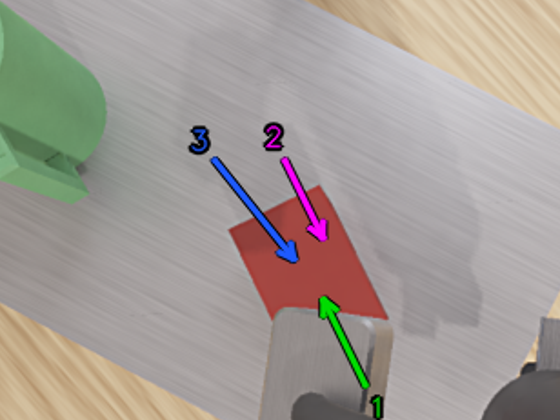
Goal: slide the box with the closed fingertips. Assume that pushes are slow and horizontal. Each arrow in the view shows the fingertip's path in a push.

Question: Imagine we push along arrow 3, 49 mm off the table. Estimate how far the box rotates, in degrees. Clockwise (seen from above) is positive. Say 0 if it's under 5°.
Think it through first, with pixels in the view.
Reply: The push goes from [214, 159] to [294, 259].
In the view, it goes mostly down.
The center of mass is at [314, 277]. Projected to the push's height, it's at [308, 274].
The push's line passes through the center of mass.
Pushing down, through the center of mass, slides it with almost no turn.
Answer: 0
